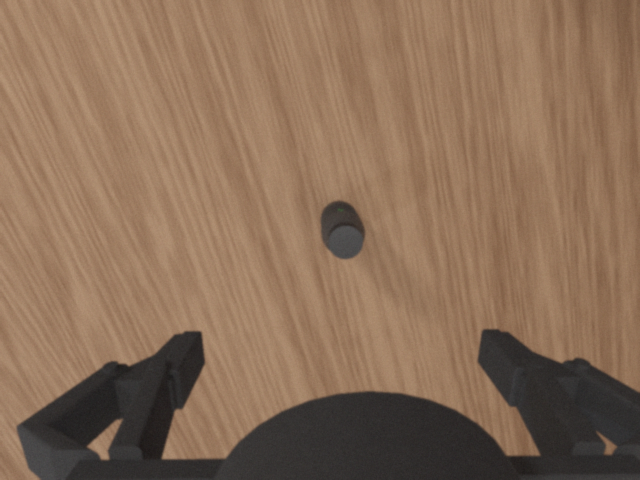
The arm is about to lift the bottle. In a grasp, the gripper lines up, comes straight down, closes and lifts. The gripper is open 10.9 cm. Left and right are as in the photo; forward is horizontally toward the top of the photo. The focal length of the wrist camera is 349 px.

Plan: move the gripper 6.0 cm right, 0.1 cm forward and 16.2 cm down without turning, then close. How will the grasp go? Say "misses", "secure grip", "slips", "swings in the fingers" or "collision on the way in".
collision on the way in

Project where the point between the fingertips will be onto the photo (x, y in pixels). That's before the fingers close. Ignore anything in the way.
[399, 234]

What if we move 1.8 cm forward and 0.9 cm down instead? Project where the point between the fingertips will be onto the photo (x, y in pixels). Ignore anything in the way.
[341, 295]

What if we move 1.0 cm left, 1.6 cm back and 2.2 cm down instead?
[316, 348]

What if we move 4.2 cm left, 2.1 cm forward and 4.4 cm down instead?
[252, 260]

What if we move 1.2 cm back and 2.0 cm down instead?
[337, 344]

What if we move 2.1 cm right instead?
[395, 346]

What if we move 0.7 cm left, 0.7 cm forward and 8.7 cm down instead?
[321, 257]

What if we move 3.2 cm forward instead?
[343, 272]

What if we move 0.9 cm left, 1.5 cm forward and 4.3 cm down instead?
[319, 270]
